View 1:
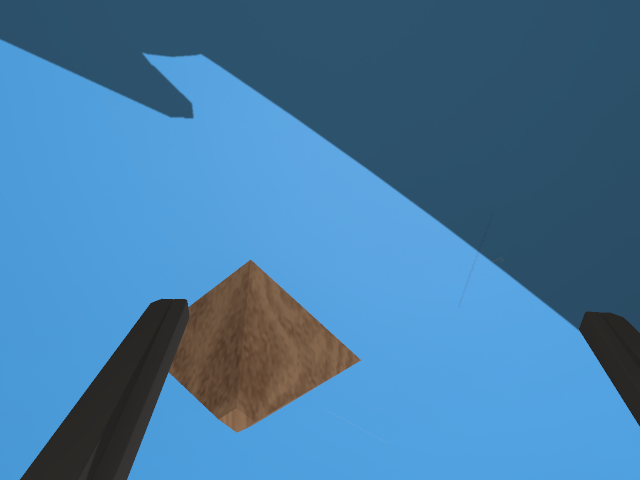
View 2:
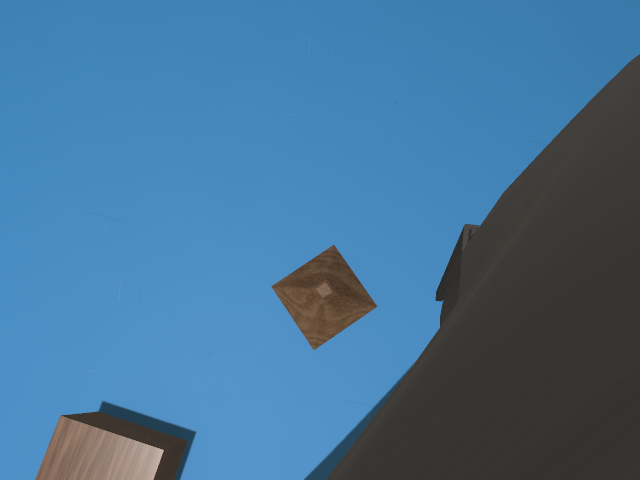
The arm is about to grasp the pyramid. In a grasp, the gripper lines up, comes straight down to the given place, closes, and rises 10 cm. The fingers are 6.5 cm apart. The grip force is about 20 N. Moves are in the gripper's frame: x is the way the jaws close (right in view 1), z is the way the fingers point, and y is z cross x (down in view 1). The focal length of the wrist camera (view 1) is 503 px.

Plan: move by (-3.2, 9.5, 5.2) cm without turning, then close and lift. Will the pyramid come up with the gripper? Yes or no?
No

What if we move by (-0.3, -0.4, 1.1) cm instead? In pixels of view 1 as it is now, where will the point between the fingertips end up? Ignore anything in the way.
(365, 260)

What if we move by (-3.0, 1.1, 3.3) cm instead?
(239, 255)
